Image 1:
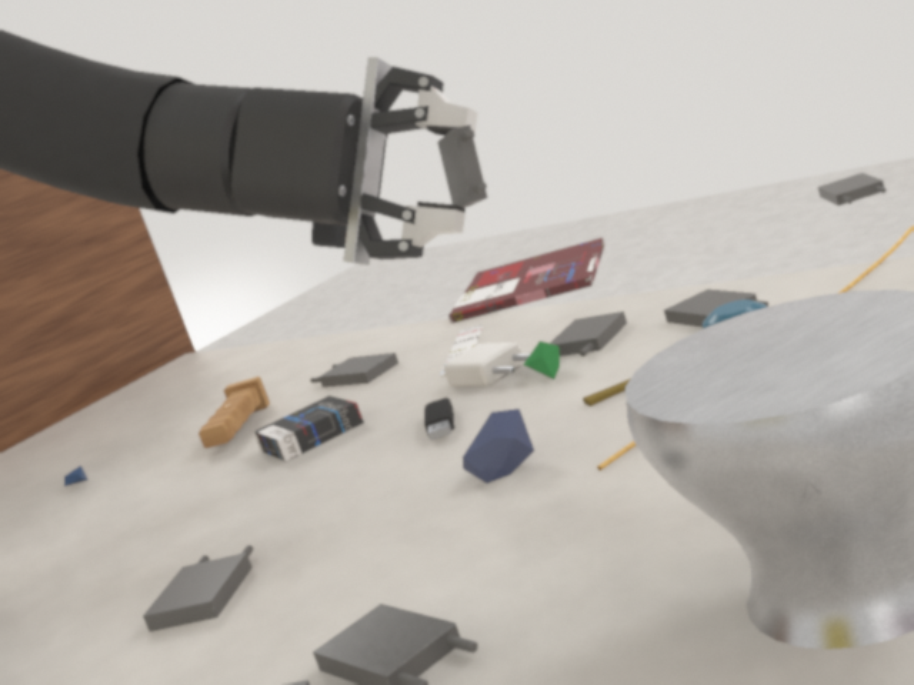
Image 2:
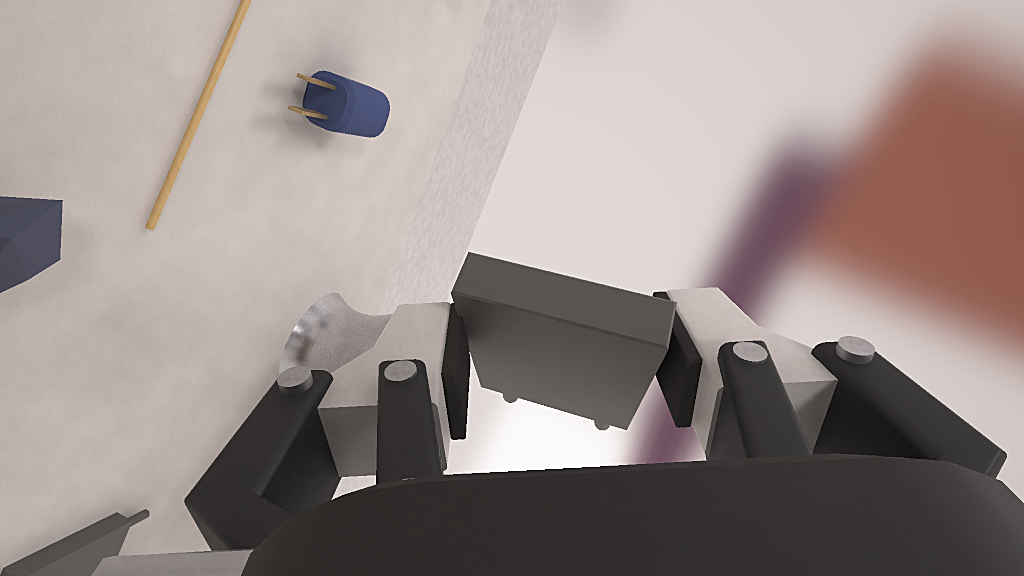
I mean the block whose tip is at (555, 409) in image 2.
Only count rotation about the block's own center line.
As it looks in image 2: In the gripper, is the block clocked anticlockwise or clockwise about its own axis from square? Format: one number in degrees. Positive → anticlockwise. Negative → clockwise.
-21
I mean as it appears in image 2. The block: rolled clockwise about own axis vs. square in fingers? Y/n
Yes
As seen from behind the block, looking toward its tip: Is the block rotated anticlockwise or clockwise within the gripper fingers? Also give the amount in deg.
Clockwise, 21 degrees
